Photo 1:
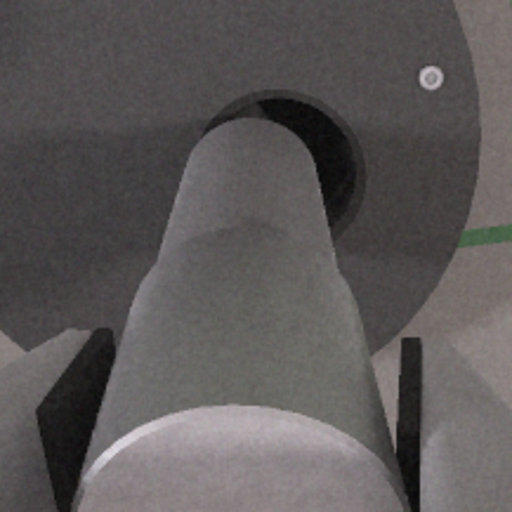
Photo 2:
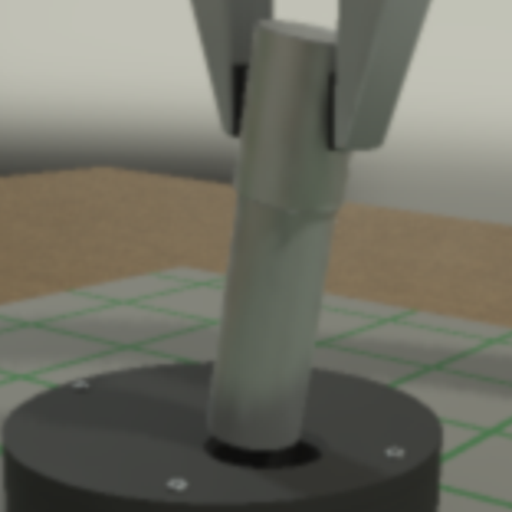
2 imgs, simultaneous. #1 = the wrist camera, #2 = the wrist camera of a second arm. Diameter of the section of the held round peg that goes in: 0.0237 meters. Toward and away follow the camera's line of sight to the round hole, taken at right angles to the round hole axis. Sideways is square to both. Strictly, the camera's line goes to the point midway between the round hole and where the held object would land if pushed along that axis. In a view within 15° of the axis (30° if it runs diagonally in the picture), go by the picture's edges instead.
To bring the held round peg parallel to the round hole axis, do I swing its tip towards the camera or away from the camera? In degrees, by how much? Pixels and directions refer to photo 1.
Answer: towards, 5°

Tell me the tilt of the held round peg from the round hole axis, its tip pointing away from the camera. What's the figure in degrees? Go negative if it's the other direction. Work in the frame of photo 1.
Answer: 5
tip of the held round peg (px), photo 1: (250, 183)
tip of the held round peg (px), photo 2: (253, 428)
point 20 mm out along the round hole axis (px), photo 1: (259, 210)

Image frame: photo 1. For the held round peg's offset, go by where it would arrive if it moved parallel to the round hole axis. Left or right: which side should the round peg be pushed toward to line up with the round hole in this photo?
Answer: right

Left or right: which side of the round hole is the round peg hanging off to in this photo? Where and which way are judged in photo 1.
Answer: left

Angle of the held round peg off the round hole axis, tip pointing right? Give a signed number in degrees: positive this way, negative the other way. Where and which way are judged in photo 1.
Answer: -8

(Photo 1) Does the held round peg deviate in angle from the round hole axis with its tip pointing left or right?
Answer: left
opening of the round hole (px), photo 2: (266, 446)

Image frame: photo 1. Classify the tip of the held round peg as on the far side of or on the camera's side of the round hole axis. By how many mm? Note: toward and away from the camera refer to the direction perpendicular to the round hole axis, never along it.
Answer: far side, 2.7 mm
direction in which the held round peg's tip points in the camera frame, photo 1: [-0.15, -0.23, 0.96]
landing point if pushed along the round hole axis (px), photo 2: (253, 442)
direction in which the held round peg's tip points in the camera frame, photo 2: [-0.19, 0.91, 0.37]
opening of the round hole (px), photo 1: (279, 175)
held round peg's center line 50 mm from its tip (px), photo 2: (281, 240)
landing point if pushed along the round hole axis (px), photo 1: (254, 177)
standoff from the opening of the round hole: 3.9 mm
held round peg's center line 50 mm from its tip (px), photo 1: (246, 297)

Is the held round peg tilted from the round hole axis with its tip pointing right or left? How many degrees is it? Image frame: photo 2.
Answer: left, 7°

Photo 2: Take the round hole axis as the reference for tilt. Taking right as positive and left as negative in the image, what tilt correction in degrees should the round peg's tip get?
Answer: 7°
